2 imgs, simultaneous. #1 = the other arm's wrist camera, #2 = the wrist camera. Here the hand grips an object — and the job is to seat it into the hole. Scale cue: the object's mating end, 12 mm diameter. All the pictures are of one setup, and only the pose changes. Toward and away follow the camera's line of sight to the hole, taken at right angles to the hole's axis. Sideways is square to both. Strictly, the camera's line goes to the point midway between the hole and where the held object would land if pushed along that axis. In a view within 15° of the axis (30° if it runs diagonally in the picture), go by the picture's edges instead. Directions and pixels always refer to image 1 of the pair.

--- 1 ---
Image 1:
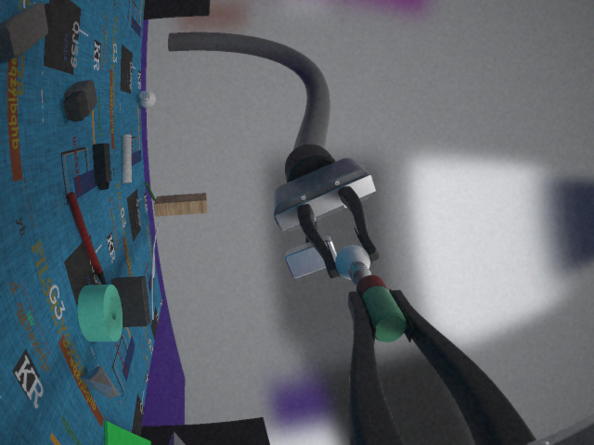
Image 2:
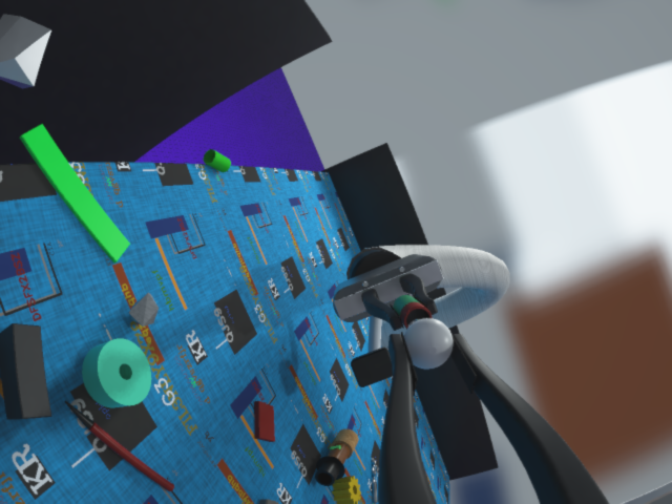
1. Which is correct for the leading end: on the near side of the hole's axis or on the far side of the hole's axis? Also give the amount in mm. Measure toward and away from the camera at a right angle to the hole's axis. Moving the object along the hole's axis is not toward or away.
near side, 3.1 mm

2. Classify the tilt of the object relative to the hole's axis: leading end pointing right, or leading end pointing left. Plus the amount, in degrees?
right, 2°
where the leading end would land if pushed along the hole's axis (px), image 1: (365, 284)
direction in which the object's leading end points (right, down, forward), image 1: [0.04, 0.21, -0.98]

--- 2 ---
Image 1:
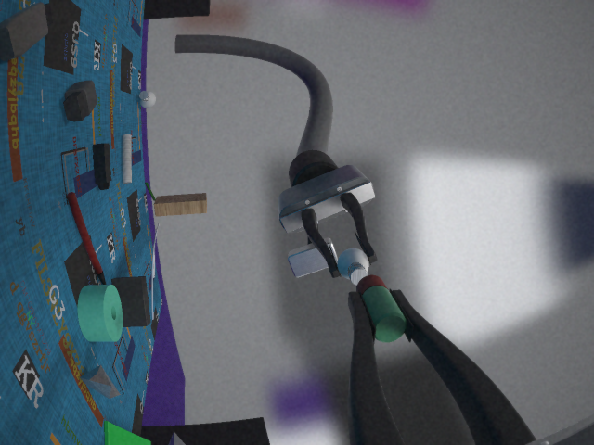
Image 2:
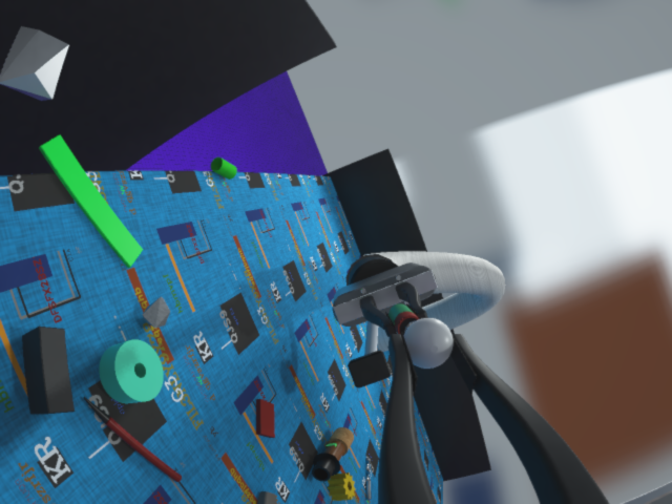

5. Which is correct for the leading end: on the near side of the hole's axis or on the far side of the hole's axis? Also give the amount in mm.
far side, 4.9 mm

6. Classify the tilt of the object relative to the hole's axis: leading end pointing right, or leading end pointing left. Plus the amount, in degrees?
0°
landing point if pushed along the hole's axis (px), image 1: (368, 297)
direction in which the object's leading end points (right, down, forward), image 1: [-0.02, 0.20, -0.98]
